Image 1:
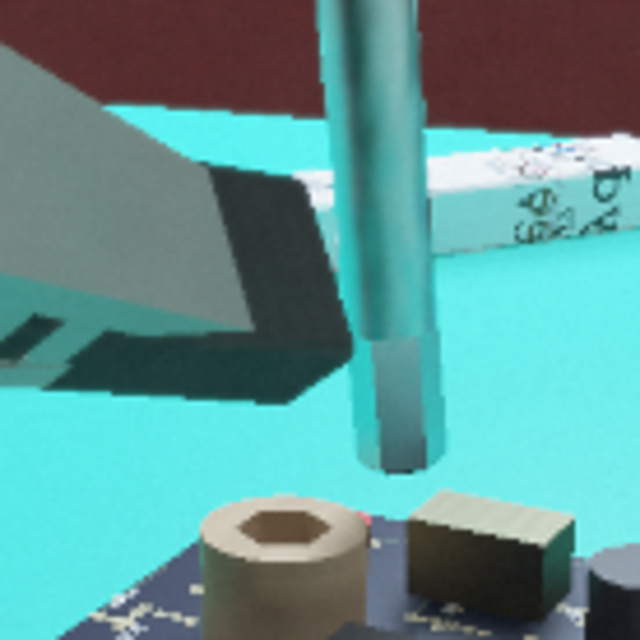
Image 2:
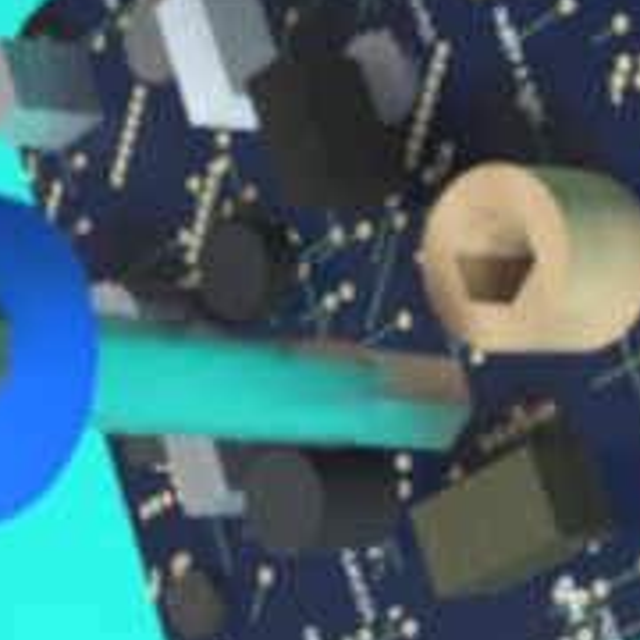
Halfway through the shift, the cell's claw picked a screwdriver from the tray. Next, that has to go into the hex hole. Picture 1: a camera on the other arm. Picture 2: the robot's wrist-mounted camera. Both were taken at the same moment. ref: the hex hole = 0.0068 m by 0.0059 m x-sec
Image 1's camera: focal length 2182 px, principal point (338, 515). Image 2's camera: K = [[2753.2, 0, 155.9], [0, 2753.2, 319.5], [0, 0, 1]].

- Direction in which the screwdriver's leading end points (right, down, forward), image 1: [0.08, 0.92, 0.37]
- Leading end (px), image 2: (435, 401)
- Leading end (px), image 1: (402, 461)
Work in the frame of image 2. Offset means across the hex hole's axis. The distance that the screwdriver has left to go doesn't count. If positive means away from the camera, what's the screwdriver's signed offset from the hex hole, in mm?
+1.7 mm
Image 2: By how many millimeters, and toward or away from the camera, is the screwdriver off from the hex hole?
1.7 mm away from the camera.
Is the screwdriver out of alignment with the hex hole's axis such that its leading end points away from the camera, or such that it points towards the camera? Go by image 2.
Away
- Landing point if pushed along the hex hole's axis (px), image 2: (469, 401)
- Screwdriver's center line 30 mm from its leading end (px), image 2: (106, 371)
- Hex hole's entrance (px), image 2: (494, 257)
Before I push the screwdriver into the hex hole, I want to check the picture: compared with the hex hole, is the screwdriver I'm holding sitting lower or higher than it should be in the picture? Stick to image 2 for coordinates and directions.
lower
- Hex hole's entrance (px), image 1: (284, 527)
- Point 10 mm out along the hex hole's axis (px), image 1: (284, 391)
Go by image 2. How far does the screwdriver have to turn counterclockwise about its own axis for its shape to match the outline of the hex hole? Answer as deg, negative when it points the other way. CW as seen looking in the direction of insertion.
1
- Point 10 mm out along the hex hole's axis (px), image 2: (387, 252)
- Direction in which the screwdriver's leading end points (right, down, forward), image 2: [0.67, 0.08, 0.74]
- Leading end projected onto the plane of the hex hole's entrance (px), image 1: (401, 505)
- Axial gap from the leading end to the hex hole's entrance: 3.3 mm
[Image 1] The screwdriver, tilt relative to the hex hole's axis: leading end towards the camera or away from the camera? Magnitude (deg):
Towards, 1°
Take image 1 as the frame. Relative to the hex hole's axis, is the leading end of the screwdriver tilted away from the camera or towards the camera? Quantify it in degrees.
Towards, 1°
